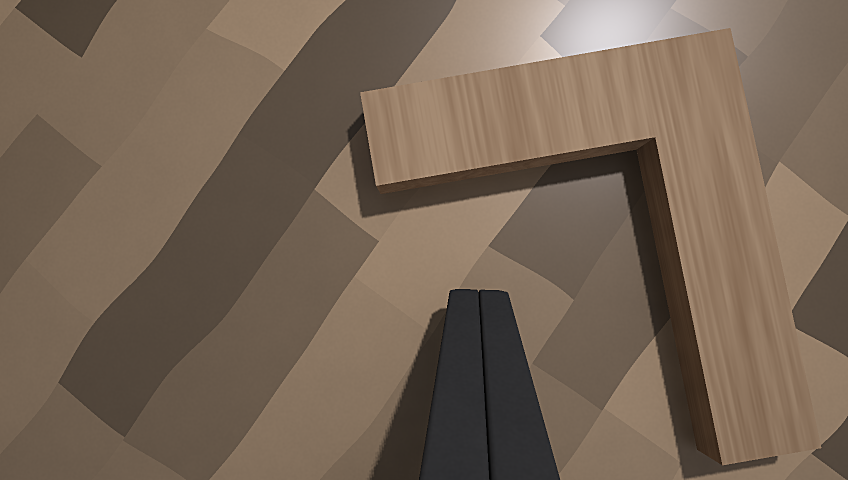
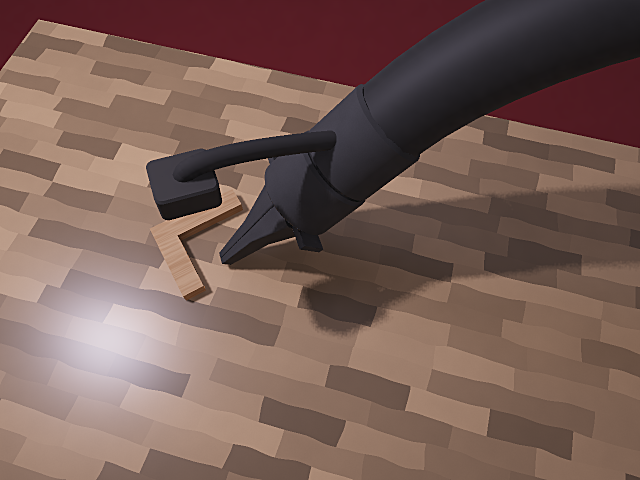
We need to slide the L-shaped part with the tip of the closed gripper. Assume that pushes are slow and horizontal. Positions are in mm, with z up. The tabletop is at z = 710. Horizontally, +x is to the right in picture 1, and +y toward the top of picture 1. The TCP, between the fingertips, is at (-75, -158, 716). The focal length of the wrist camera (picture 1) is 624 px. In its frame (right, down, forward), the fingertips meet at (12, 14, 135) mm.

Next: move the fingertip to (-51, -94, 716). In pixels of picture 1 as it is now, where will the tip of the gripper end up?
(583, 14)

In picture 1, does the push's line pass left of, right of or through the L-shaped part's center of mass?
Left of it

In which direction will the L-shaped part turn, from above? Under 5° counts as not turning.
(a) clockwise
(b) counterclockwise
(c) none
a
